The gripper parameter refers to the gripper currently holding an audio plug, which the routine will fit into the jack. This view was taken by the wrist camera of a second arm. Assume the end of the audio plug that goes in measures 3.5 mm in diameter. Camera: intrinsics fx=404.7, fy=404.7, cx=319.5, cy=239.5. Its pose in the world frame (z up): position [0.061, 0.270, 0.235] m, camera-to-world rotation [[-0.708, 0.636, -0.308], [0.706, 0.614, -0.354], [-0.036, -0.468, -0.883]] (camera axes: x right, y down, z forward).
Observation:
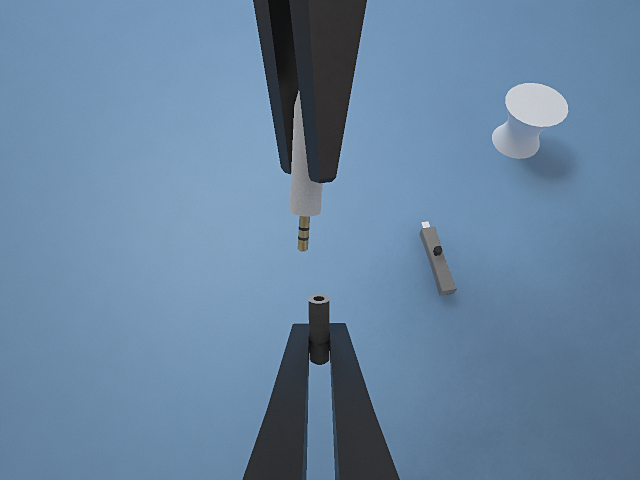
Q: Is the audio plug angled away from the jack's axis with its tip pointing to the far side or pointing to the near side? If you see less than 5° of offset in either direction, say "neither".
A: far side
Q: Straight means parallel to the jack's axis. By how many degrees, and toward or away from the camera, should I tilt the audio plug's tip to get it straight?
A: 7.2 degrees, toward the camera.
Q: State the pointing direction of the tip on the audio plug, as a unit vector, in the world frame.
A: [0.51, 0.36, -0.78]
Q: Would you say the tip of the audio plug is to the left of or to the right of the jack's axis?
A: left
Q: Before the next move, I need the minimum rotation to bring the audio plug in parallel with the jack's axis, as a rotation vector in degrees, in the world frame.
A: [7, -3, 4]
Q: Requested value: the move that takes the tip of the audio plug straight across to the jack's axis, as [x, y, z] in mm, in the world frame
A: [-1.6, 6.2, 3.1]
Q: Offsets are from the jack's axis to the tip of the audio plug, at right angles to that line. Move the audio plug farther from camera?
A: No
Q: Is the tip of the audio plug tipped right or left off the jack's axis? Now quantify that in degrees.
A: 4.5° left
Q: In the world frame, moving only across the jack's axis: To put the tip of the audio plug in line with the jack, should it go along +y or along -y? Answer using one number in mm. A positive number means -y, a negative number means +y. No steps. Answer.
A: -6
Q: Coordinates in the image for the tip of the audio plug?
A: [302, 250]
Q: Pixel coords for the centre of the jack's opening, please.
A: [318, 298]
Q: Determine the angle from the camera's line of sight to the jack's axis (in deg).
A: 64.9
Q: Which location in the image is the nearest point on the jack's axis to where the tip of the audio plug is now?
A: [318, 254]
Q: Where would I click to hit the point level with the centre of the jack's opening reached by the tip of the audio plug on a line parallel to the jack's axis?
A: [303, 293]
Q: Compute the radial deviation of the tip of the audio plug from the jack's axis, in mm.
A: 7
